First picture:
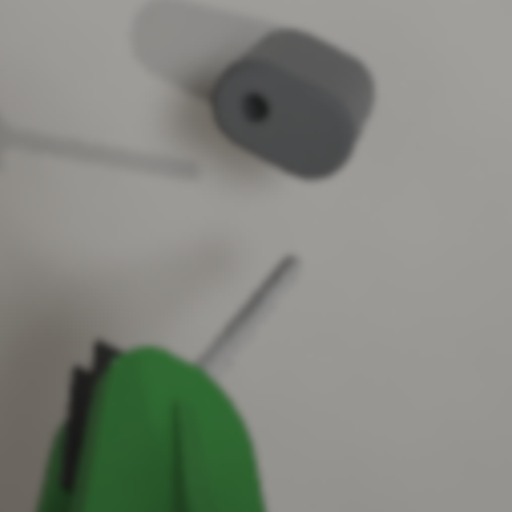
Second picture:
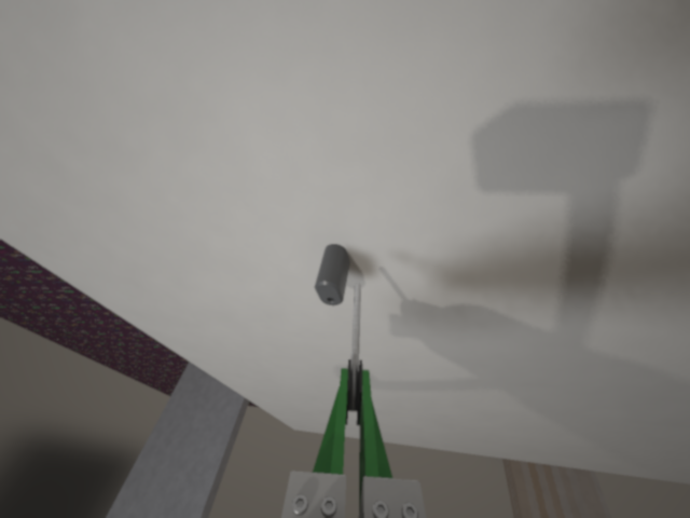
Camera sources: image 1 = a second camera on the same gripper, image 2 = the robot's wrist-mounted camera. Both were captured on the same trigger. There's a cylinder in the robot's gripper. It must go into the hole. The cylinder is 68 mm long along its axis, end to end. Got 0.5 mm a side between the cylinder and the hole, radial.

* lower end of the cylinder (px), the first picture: (292, 265)
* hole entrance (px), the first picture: (253, 108)
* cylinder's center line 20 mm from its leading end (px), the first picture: (254, 311)
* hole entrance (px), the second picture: (330, 300)
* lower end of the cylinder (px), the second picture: (357, 284)
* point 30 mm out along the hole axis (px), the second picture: (321, 341)
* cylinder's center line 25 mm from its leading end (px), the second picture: (356, 323)
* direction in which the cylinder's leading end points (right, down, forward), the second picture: [0.06, -0.80, 0.60]
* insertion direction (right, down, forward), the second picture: [0.15, -0.73, 0.66]
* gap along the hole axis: 0.9 mm
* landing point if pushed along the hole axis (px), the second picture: (358, 283)
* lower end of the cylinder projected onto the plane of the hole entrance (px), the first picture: (293, 263)

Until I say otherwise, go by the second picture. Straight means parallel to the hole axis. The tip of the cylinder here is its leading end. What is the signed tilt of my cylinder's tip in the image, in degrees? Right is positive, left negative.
-5°

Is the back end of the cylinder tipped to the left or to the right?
right

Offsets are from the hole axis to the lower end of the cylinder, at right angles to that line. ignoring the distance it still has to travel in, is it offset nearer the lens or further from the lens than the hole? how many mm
nearer the lens, 24.6 mm

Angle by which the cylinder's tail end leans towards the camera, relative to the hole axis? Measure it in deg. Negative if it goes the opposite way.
-5

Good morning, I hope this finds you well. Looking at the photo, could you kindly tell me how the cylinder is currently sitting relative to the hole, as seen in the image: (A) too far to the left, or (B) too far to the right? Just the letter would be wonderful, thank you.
B

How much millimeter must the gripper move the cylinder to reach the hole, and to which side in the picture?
15.5 mm to the left
